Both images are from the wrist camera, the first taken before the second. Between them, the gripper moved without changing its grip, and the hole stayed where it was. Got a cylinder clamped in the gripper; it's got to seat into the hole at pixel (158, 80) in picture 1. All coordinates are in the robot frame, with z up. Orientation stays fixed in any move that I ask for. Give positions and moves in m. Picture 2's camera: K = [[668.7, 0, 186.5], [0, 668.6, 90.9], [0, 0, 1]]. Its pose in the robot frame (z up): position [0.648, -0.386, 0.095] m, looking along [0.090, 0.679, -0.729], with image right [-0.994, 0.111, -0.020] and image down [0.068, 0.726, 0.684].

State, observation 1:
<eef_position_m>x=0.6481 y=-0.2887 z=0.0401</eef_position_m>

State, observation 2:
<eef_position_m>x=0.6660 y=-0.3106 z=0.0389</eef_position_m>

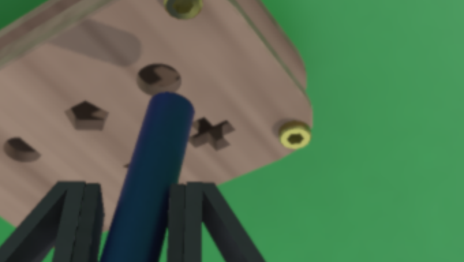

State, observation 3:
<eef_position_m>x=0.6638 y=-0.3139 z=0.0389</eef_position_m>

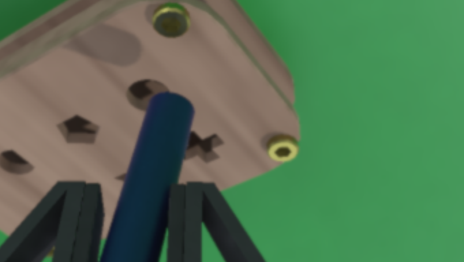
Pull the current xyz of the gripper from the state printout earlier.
x=0.6638 y=-0.3139 z=0.0389

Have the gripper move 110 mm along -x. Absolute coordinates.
x=0.5538 y=-0.3139 z=0.0389
